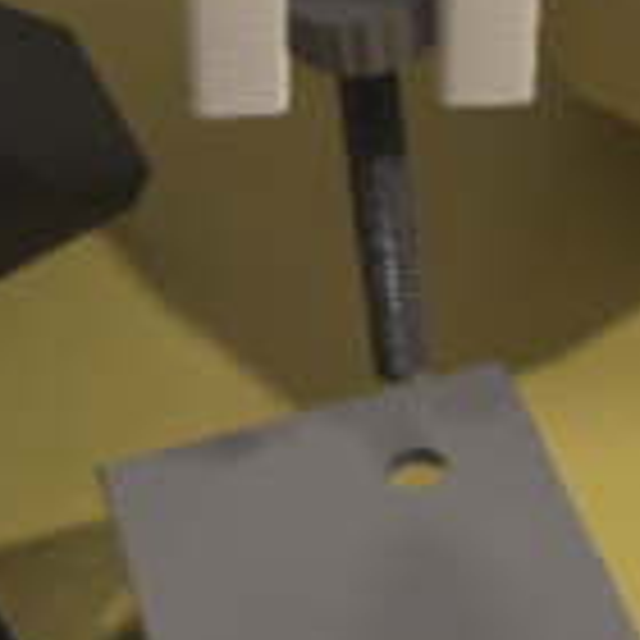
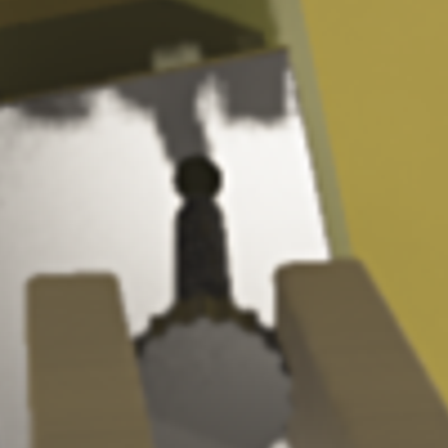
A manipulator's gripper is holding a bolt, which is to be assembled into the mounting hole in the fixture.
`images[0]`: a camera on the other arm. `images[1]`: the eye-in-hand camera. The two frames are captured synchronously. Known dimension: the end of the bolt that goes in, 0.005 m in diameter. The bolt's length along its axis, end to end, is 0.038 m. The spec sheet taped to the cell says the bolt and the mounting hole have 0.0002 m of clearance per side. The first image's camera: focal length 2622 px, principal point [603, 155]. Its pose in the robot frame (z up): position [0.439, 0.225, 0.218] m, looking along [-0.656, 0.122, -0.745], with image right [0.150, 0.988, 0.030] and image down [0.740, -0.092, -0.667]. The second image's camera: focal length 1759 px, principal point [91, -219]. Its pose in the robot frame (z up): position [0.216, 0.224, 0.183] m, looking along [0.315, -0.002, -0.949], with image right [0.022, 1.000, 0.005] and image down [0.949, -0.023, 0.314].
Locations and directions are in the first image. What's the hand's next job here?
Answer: It's lined up and straight, so guide it straight in.
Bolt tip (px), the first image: [402, 367]
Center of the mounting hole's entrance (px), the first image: [415, 467]
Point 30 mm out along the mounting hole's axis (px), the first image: [381, 187]
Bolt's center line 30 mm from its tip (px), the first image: [366, 69]
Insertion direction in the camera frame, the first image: [0.05, 0.81, 0.58]
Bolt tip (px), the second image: [199, 219]
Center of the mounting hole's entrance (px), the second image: [197, 180]
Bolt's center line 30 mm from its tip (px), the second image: [206, 354]
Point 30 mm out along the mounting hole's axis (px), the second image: [204, 297]
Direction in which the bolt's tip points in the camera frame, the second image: [0.04, -0.09, 0.99]
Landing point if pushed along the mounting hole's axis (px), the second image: [197, 180]
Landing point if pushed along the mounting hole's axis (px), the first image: [414, 467]

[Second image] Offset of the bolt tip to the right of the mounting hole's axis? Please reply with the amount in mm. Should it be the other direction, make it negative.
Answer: 0
